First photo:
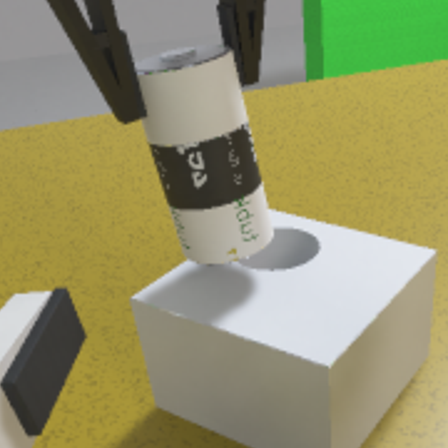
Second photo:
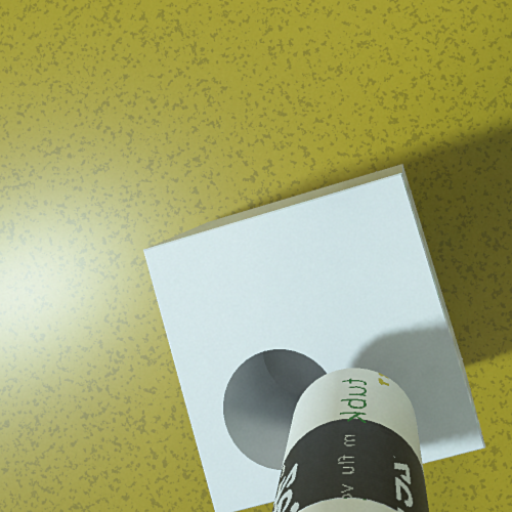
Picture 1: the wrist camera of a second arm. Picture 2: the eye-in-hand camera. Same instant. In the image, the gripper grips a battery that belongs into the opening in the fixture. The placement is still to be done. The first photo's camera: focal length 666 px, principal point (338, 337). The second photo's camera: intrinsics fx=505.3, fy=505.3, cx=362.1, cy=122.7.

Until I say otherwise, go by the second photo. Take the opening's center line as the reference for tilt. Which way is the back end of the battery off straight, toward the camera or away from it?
Away from the camera, by 5°.

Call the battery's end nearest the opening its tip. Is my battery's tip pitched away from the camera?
No.

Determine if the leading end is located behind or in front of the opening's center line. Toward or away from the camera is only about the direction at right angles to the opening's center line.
In front

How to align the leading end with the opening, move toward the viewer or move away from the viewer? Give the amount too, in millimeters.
Away, 7.6 mm

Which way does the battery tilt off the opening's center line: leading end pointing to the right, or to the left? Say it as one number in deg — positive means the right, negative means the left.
-6

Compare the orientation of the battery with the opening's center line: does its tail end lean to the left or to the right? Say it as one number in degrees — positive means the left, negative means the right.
-6

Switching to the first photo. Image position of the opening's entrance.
(275, 247)

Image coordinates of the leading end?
(228, 243)

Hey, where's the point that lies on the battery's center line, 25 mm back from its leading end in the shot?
(205, 157)

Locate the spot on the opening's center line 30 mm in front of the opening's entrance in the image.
(267, 153)

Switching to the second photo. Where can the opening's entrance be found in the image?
(281, 409)

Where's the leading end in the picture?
(354, 425)

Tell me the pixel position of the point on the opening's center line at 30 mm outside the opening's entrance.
(238, 502)

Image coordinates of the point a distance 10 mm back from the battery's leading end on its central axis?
(353, 461)

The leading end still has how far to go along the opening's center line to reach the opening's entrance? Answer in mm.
9.4 mm

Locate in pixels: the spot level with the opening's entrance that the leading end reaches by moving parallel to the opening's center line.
(358, 402)

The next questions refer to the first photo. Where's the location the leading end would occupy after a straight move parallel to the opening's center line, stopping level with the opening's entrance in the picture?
(232, 271)

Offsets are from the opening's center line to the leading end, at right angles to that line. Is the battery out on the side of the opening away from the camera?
No

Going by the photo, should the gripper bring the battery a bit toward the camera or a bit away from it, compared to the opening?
A bit away from the camera, 12.1 mm.

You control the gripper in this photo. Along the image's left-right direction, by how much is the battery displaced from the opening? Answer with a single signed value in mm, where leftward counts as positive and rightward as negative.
+13.5 mm

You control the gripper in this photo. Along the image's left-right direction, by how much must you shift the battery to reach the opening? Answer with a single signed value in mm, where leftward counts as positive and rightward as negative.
-13.5 mm
